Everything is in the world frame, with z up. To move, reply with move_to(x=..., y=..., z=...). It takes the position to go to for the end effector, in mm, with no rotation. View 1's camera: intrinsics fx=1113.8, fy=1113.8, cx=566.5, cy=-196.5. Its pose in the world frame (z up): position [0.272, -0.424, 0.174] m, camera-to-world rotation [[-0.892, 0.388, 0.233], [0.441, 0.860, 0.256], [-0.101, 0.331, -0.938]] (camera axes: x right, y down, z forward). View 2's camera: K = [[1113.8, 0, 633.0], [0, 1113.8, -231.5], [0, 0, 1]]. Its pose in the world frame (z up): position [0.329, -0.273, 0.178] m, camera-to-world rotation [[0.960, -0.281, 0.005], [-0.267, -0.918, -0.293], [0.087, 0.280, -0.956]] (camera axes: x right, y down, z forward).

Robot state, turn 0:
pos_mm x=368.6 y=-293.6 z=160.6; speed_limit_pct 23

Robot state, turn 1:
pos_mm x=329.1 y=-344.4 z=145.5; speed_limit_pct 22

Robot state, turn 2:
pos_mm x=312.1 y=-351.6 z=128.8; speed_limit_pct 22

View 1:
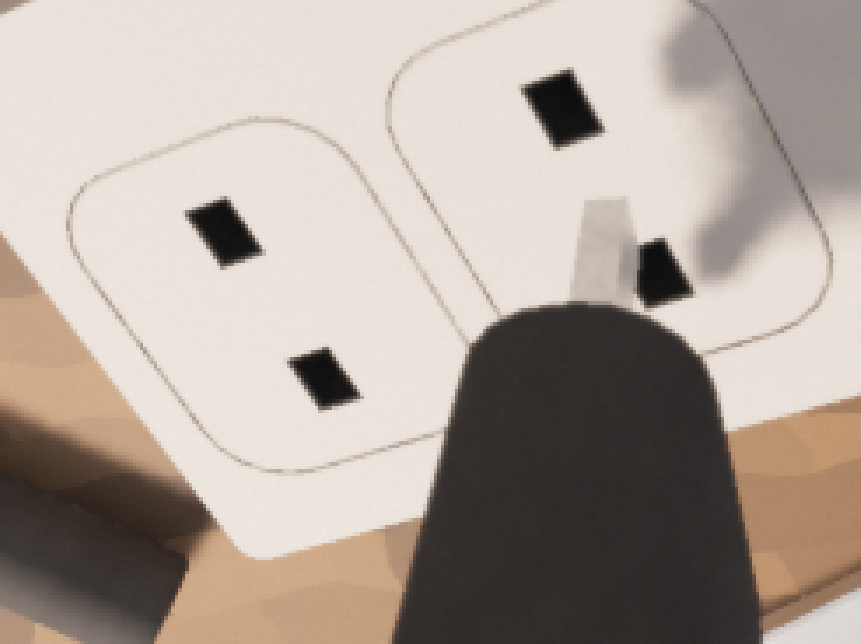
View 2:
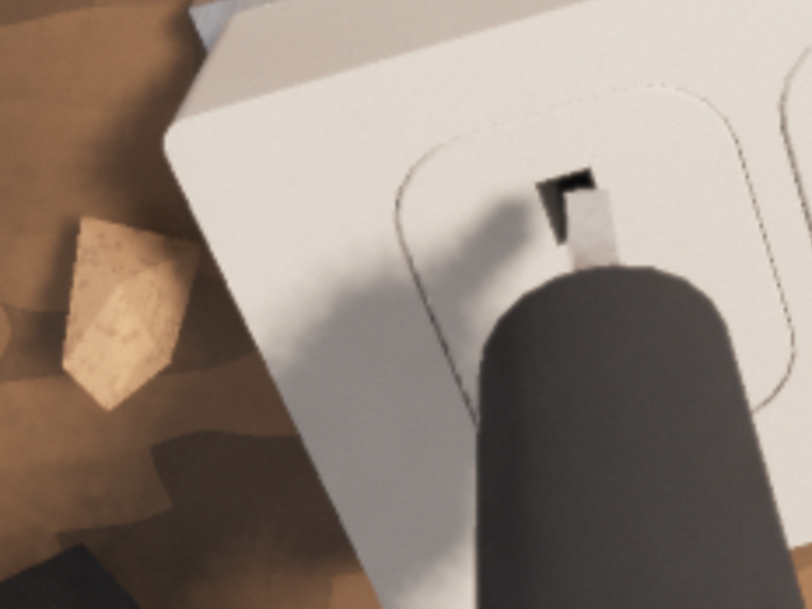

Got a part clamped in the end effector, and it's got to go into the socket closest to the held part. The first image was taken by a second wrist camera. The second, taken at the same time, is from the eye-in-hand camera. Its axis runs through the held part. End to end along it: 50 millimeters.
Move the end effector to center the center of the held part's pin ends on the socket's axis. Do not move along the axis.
move_to(x=312.3, y=-357.9, z=128.8)
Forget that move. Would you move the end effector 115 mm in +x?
move_to(x=427.1, y=-351.6, z=128.8)
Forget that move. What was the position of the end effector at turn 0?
x=368.6 y=-293.6 z=160.6
